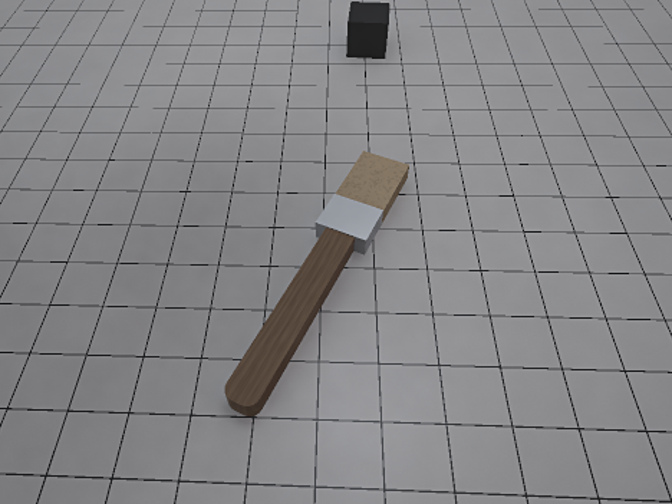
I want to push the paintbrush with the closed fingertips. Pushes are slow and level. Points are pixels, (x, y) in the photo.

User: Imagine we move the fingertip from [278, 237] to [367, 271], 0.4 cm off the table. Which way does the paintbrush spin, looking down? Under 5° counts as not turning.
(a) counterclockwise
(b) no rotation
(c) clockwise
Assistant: a
